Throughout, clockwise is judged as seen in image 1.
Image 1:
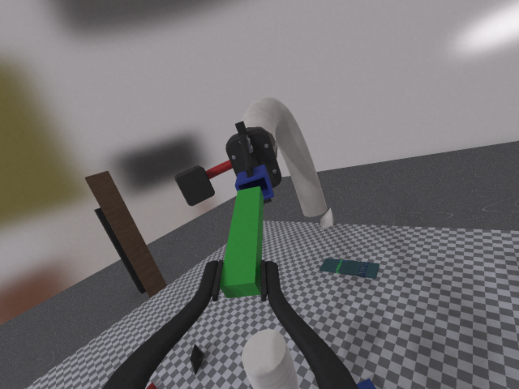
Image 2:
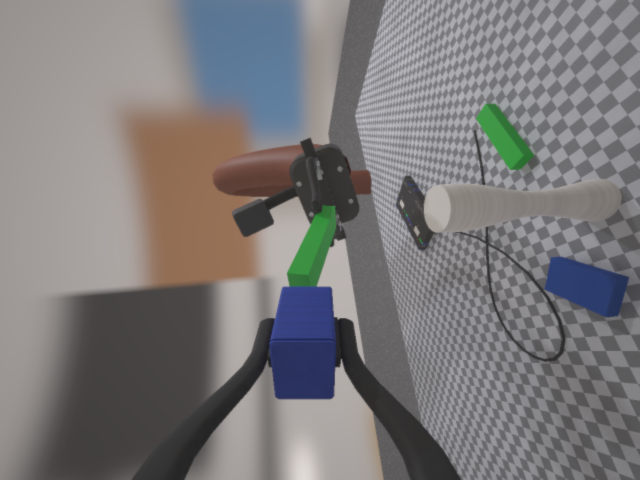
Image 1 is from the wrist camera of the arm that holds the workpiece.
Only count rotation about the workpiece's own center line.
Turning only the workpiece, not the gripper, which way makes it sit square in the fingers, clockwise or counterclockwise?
clockwise

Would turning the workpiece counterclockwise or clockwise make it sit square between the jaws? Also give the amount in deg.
clockwise, 16°

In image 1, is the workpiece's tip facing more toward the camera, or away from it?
away
